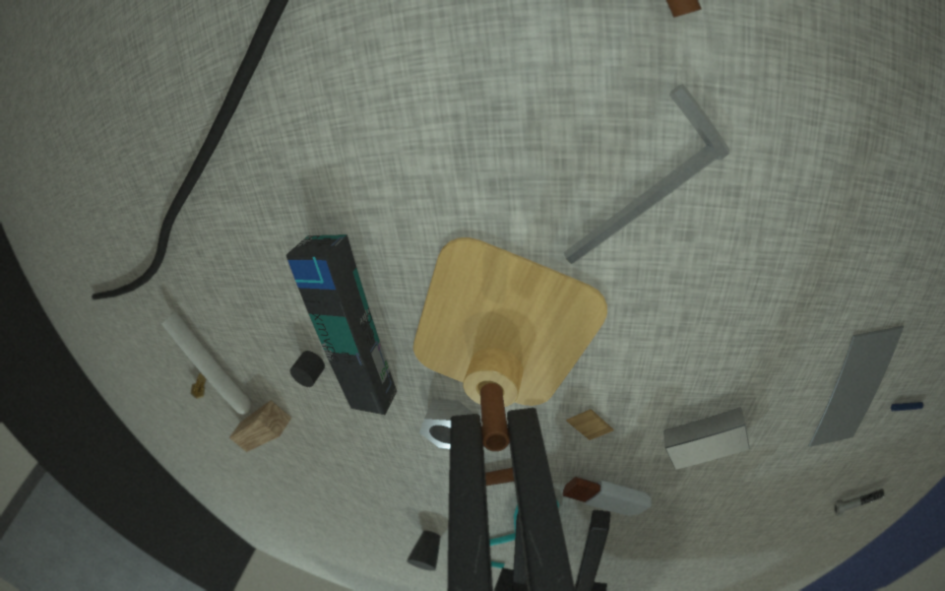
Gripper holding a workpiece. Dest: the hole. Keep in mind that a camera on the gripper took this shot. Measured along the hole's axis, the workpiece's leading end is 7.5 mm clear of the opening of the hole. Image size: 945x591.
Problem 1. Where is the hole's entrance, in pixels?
(490, 390)
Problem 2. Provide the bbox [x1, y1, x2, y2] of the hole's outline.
[477, 381, 502, 398]
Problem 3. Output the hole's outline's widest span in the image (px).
26
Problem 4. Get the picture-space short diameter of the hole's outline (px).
16
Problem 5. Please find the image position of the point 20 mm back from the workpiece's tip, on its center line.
(494, 423)
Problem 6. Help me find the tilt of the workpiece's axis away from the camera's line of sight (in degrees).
33
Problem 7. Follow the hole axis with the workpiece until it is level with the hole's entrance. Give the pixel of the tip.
(495, 378)
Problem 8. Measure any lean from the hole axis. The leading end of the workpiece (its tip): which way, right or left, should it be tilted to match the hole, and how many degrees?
Right, 12°
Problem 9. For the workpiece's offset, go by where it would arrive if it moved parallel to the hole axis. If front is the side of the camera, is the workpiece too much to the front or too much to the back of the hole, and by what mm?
Too much to the front, 8.1 mm.
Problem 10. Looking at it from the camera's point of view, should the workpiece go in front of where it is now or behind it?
behind
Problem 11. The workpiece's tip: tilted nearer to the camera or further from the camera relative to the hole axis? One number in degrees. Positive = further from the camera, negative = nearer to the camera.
19
